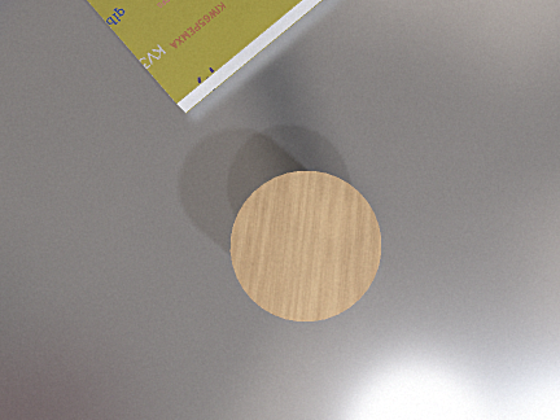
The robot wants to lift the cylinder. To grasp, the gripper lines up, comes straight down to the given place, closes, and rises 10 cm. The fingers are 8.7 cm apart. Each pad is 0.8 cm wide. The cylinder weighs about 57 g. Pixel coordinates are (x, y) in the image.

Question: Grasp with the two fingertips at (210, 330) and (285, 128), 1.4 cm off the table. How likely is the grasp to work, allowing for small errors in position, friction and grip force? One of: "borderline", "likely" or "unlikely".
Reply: unlikely
